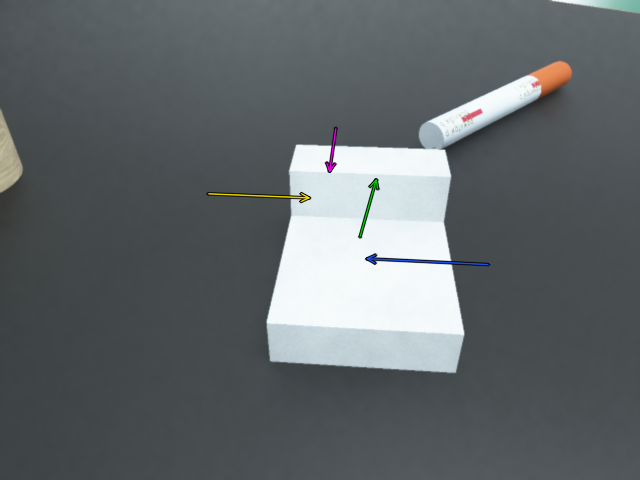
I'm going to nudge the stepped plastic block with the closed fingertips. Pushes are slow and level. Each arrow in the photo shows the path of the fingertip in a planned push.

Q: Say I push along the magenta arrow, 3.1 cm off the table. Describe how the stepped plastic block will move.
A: It slides, and turns counterclockwise by about 15° (seen from above).

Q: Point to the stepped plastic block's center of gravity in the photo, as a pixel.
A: (365, 245)
